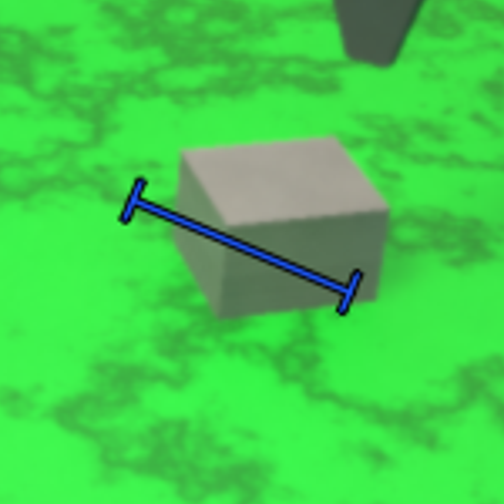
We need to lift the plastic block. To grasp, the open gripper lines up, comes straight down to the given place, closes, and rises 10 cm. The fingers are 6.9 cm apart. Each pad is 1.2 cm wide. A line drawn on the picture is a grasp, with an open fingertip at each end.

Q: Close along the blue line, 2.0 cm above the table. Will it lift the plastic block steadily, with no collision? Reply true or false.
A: false
